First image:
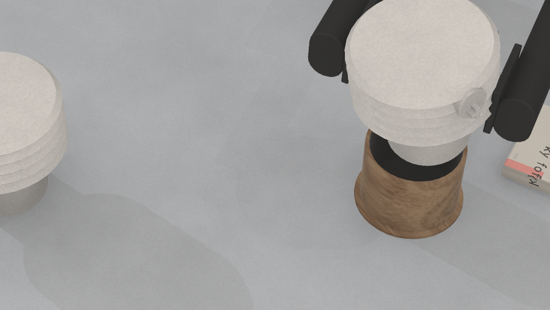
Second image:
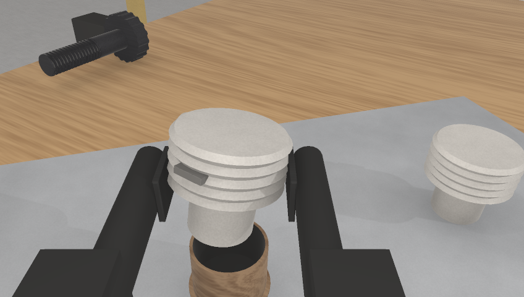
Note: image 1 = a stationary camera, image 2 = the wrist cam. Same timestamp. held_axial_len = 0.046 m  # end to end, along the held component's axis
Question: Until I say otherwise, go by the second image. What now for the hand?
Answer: Swing the held component's top 7° left and 7° closer to the camera, pivoting on its lower end. Move the held component 4 mm right and 1 mm closer to the camera. Then slide it straight in.
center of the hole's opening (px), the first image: [416, 145]
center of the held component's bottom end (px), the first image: [428, 133]
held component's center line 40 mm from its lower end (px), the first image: [422, 55]
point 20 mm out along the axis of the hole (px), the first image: [422, 105]
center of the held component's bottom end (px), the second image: [220, 226]
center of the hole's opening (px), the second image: [229, 243]
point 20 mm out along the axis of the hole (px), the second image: [228, 209]
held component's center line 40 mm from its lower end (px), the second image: [230, 143]
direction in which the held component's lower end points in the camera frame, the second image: [-0.15, 0.89, 0.44]
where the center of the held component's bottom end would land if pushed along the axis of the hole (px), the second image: [220, 241]
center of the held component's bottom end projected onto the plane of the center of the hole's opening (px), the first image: [425, 150]
